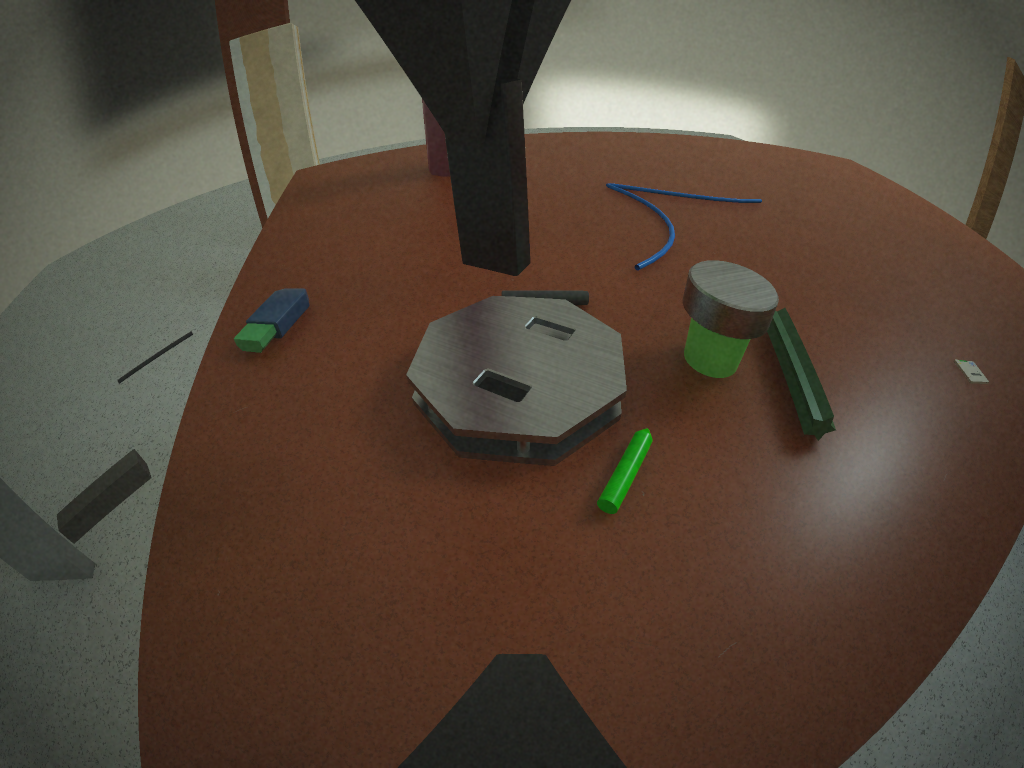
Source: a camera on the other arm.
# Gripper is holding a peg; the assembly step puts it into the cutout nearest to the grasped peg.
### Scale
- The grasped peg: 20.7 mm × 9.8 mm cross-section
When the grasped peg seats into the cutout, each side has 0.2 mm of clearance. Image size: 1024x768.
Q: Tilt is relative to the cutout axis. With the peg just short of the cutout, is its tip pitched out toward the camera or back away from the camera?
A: Back away from the camera
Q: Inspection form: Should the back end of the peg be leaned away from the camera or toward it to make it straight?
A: The back end should be leaned 3° away from the camera.
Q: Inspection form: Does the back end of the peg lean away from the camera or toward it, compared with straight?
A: The back end leans 3° toward the camera.
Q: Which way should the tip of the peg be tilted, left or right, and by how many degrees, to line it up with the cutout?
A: Left, 2 degrees
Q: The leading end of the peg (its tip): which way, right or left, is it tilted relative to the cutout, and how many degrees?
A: Right, 2°
